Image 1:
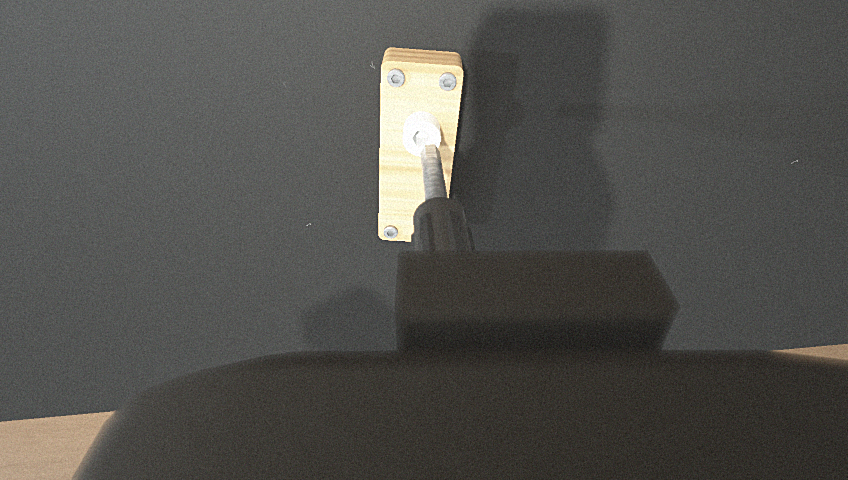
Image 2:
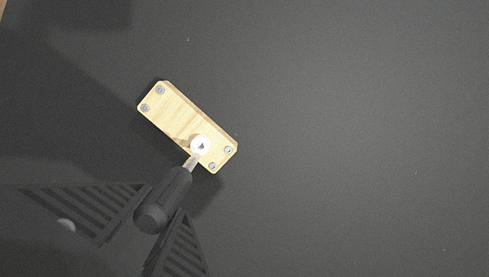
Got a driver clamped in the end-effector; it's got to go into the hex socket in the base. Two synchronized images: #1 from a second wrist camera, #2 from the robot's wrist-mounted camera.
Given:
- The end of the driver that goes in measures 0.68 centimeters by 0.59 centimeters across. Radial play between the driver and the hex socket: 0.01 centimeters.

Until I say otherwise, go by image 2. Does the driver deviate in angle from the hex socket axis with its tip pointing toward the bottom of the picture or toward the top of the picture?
up
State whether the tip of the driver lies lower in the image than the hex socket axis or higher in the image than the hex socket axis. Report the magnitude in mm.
lower, 3.5 mm
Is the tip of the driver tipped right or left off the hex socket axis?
right
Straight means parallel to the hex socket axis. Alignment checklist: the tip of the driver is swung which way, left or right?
right
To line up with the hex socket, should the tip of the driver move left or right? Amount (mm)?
right, 0.3 mm
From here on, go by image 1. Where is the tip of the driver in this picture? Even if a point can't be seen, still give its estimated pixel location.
(429, 151)
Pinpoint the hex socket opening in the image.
(421, 139)
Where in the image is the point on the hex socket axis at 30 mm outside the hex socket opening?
(420, 180)
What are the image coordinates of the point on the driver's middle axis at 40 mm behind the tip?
(439, 221)
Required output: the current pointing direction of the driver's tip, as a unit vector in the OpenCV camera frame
[-0.06, -0.63, 0.78]
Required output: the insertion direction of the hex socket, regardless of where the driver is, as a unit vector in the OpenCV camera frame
[0.01, -0.61, 0.79]
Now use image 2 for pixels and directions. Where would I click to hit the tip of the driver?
(196, 156)
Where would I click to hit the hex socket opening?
(199, 146)
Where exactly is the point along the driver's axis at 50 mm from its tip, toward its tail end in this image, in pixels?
(173, 186)
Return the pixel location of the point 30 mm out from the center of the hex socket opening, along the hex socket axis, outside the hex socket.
(191, 158)
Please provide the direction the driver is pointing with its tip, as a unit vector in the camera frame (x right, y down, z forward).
[0.07, -0.26, 0.96]
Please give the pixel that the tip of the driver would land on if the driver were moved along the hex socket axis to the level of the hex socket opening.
(199, 150)
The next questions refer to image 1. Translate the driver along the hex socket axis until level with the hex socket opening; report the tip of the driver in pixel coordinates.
(429, 134)
